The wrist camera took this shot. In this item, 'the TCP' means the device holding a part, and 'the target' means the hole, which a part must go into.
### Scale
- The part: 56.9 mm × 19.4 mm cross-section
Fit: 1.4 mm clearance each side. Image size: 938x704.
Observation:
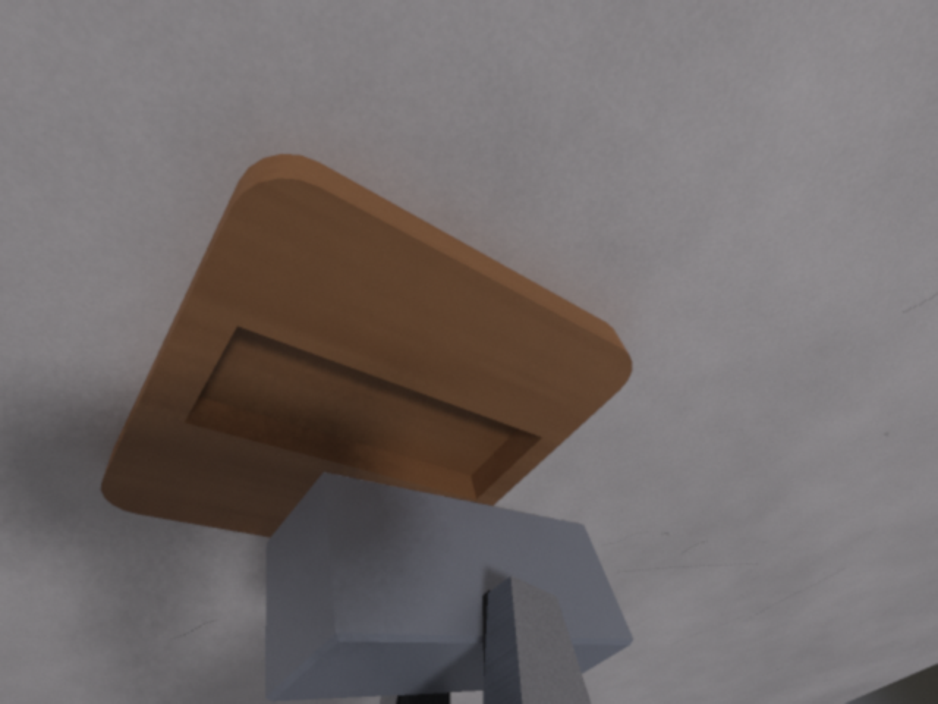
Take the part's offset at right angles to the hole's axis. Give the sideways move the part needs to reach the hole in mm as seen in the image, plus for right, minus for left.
-8.4 mm
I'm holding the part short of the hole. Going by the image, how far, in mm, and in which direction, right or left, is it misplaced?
8.4 mm, right
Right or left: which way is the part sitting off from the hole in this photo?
right
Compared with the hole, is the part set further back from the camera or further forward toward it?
Further back
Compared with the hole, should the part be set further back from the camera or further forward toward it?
Further forward
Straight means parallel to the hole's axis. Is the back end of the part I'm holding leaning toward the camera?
No.
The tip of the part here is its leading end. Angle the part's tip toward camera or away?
away
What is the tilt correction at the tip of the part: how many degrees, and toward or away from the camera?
2° away from the camera
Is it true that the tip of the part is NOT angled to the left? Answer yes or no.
no
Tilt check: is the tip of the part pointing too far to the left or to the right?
left
